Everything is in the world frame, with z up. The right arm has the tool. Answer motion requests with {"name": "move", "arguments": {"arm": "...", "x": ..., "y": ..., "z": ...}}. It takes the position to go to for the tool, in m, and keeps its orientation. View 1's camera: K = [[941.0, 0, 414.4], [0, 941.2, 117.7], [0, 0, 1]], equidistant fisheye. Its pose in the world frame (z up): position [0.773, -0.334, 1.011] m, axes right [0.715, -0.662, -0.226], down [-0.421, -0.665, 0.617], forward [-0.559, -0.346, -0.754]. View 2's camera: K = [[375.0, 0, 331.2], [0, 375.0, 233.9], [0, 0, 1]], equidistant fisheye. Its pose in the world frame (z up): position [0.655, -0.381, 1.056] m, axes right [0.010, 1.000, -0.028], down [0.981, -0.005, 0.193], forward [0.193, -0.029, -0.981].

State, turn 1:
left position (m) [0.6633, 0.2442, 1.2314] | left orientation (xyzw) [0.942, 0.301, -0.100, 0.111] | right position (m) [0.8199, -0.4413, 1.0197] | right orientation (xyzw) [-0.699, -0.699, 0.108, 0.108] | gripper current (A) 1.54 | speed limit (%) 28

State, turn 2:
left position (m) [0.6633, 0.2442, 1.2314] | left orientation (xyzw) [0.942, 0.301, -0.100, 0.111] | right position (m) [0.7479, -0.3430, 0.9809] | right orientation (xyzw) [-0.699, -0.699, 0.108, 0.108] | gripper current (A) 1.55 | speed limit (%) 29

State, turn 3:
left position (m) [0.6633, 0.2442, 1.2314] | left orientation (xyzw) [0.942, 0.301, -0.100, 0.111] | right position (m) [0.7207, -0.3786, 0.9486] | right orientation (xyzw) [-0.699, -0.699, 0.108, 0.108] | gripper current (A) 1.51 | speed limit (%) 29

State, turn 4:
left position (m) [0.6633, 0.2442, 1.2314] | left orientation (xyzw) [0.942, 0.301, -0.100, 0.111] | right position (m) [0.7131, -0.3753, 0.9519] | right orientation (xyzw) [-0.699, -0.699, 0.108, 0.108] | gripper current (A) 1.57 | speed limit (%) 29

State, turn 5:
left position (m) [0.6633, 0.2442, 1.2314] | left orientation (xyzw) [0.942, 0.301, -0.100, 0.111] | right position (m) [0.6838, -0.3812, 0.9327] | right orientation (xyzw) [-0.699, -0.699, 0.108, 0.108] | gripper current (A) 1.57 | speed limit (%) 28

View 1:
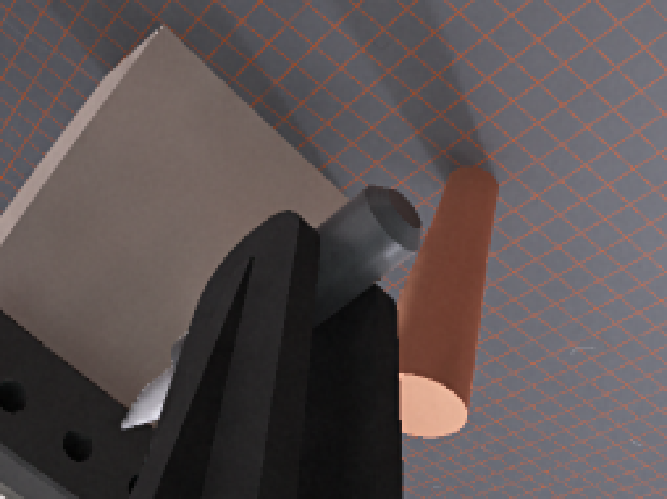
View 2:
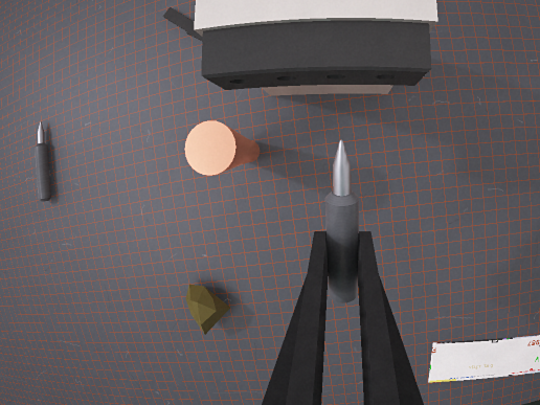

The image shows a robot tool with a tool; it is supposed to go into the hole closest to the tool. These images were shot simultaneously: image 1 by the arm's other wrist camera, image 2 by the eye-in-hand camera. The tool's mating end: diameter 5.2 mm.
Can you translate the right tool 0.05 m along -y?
{"name": "move", "arguments": {"arm": "right", "x": 0.6838, "y": -0.4312, "z": 0.9327}}
